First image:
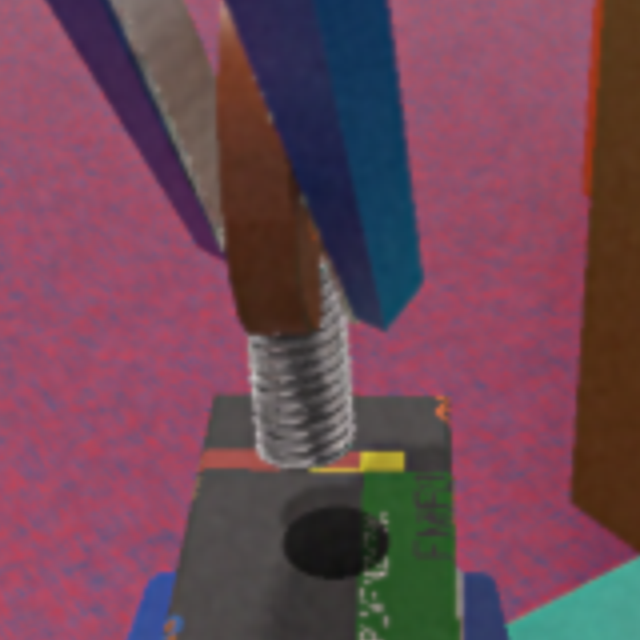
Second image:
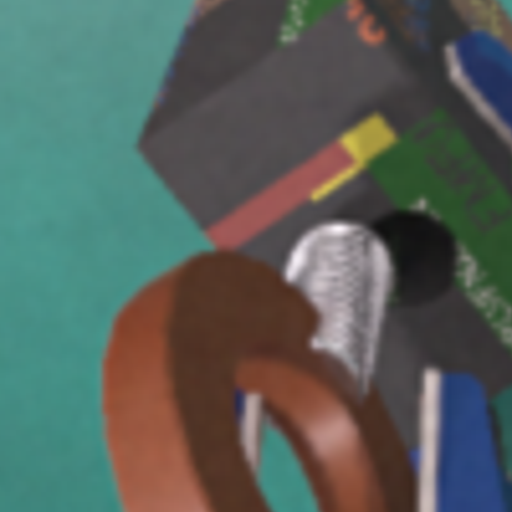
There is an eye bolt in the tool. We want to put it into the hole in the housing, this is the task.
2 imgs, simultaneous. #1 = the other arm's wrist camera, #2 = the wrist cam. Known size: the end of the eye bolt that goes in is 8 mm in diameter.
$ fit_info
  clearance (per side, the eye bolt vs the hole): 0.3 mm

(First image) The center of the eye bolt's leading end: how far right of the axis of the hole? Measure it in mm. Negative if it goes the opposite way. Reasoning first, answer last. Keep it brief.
Tip at (306, 444), hole at (336, 541)
Gap along the axis ≈ 5.7 mm
Pushed straight in, it lands at (306, 502)
Its miss has a component of 30.5 px left
Scale that way ≈ 12.41 px/mm
Offset = 30.5 / 12.41 = 2.5 mm
Final answer: -2.5
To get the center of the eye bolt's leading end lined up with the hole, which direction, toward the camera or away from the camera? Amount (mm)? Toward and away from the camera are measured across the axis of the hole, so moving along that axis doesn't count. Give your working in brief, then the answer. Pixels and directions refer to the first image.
The first image: tip at (306, 444), hole at (336, 541)
The second image: tip at (342, 267), hole at (408, 258)
Let g be the gap along the axis, d the offset away from the first image's camera, and s the offset to the right in the first image
s ≈ -2.5 mm
In the first image it looks 7.5 mm out along the axis: 0.76 g + 0.64 d + 0.01 s = 7.5
In the second image it looks 0.9 mm out along the axis: 0.45 g - 0.66 d - 0.6 s = 0.9
Solving: g = 5.8 mm, d = 4.9 mm
Final answer: Toward, 4.9 mm
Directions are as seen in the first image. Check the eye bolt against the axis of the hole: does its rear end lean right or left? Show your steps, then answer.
Tip at (306, 444)
20 mm back along its center line: (289, 222)
If it were straight, that would be at (306, 225)
The difference has a component of 17.5 px left
At about 13.13 px/mm, that's 17.5 / 13.13 = 1.3 mm
Its rear end leans asin(1.3 / 20) = 4° that way, so its tip points right
Final answer: Left
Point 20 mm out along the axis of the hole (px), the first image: (338, 324)
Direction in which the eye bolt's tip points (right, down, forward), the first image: [0.03, 0.95, 0.31]
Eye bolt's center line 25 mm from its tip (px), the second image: (289, 456)
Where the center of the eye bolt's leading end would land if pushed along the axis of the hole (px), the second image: (346, 233)
